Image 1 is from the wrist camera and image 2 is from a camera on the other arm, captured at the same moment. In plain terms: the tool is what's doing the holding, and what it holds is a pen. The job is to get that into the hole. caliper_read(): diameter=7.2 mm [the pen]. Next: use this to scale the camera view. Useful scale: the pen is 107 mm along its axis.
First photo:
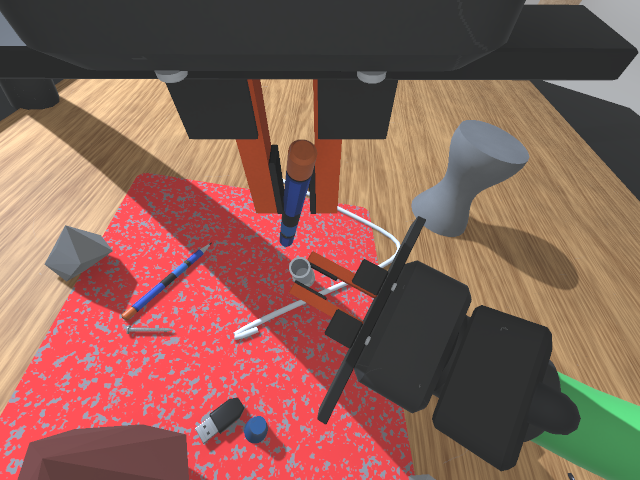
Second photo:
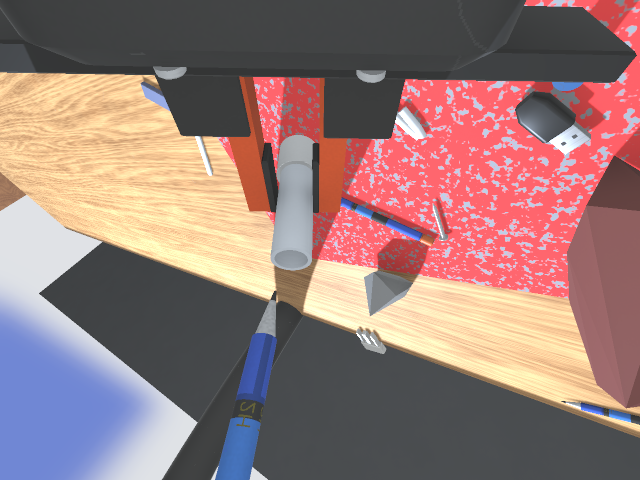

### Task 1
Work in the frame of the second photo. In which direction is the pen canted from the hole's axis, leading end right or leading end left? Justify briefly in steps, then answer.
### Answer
Leading end at (275, 291)
30 mm back along its center line: (253, 388)
If it were straight, that would be at (264, 392)
The difference has a component of 11.5 px left
At about 3.88 px/mm, that's 11.5 / 3.88 = 3.0 mm
Its rear end leans asin(3.0 / 30) = 6° that way, so its leading end points right
Final answer: Right
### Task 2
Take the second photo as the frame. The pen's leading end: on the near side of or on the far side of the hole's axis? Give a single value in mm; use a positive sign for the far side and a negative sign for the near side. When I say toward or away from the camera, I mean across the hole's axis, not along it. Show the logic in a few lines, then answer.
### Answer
Leading end at (275, 291), hole at (291, 259)
Gap along the axis ≈ 4.0 mm
Pushed straight in, it lands at (276, 280)
Its miss has a component of 21.7 px to the far side
Scale that way ≈ 1.63 px/mm
Offset = 21.7 / 1.63 = 13.3 mm
Final answer: +13.3
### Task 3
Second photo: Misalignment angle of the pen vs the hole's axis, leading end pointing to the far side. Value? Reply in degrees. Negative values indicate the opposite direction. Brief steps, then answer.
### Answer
If it were straight, the pen would be seen about 63° from end-on
It's seen about 56° from end-on
Its rear end leans 63 - 56 = 7° to the near side, so its leading end points to the far side
Final answer: +7
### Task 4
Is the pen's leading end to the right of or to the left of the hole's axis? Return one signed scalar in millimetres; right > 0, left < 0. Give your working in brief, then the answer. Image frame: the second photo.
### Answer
Leading end at (275, 291), hole at (291, 259)
Gap along the axis ≈ 4.0 mm
Pushed straight in, it lands at (276, 280)
Its miss has a component of 12.9 px left
Scale that way ≈ 3.18 px/mm
Offset = 12.9 / 3.18 = 4.1 mm
Final answer: -4.1
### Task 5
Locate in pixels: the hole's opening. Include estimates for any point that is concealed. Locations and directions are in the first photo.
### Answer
(299, 267)
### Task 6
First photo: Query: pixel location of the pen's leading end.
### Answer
(285, 247)
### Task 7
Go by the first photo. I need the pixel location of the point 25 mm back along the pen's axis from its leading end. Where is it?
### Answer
(287, 236)
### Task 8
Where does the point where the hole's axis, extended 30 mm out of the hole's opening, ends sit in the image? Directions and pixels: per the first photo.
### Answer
(295, 258)
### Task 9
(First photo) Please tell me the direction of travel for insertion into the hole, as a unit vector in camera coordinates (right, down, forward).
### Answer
[-0.01, 0.25, 0.97]
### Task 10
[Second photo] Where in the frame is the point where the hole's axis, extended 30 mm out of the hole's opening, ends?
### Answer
(283, 363)
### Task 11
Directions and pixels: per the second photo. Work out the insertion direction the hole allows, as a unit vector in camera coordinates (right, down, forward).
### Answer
[0.00, -0.79, 0.61]
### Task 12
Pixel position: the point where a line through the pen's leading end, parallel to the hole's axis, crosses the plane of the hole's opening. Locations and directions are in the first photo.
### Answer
(285, 248)
